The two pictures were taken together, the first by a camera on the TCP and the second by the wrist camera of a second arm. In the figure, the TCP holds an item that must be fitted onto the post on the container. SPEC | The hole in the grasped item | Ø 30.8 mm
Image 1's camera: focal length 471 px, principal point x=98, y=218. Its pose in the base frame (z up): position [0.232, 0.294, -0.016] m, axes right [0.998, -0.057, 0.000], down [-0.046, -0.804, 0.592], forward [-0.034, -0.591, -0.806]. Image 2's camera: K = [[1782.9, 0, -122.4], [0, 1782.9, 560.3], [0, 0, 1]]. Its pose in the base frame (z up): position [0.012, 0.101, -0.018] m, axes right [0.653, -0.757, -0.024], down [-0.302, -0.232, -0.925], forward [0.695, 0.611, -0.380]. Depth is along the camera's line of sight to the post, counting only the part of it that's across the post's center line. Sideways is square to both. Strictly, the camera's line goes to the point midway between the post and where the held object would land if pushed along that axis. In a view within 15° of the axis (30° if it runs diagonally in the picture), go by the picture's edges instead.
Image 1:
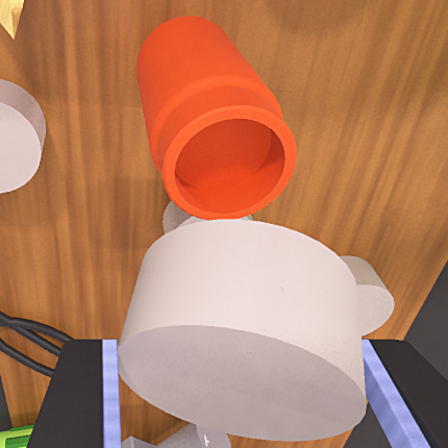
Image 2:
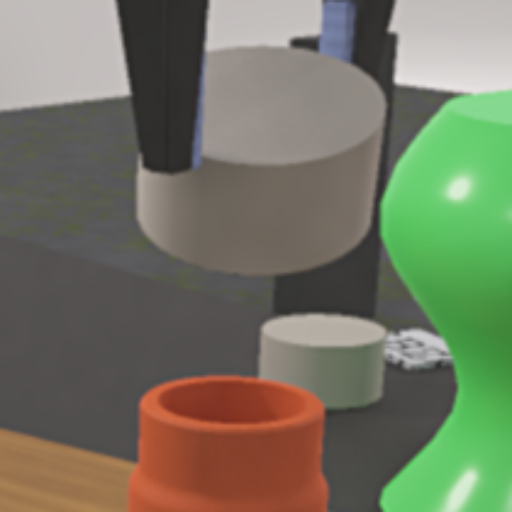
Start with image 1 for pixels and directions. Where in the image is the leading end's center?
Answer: x=241, y=288
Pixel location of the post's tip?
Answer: x=229, y=169
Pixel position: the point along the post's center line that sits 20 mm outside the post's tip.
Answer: x=253, y=224
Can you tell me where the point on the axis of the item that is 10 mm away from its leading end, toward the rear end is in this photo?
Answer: x=235, y=340
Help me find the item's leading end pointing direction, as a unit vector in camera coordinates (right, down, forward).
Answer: [0.28, -0.72, 0.63]
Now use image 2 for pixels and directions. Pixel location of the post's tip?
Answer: x=231, y=401
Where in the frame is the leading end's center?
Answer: x=252, y=211
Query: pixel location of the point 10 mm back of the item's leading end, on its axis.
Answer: x=257, y=153
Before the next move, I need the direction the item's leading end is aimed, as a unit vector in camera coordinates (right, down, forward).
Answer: [0.07, 0.73, 0.68]
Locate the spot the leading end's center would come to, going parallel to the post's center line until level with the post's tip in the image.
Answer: x=241, y=413
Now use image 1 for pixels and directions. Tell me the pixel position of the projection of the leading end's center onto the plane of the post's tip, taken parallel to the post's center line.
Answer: x=206, y=187
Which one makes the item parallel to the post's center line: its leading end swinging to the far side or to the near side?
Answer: Far side
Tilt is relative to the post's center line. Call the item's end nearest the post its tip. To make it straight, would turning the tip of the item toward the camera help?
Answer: No
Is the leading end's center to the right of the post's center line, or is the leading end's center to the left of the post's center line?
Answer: Left
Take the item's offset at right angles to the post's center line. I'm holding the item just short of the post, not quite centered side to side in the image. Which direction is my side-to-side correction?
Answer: Rightward.
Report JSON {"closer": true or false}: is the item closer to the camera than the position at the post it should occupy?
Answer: {"closer": false}
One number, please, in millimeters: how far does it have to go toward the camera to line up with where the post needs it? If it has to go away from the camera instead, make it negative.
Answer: +2.3 mm
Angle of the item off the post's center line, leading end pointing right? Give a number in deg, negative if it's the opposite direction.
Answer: 20
